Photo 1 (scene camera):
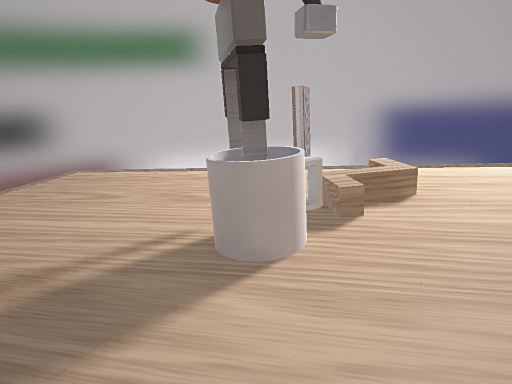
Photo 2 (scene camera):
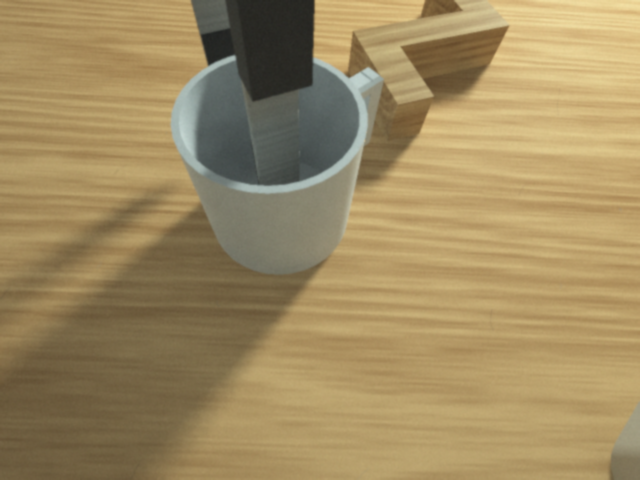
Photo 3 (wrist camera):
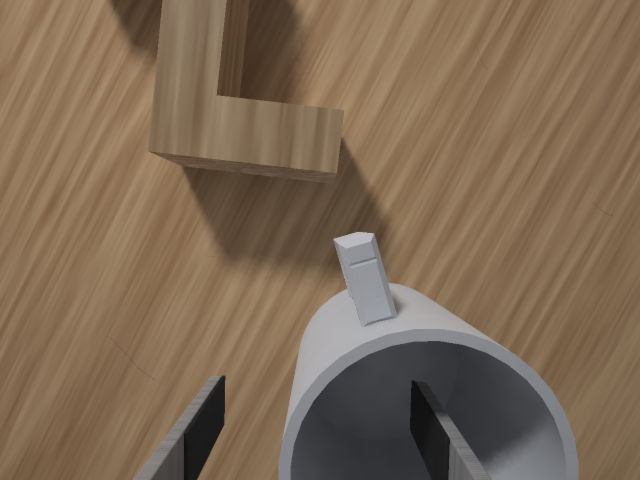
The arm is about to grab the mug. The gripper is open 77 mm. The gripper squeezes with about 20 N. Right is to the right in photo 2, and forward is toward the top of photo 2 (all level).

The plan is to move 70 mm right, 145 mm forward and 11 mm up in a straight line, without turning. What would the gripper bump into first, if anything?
The mug
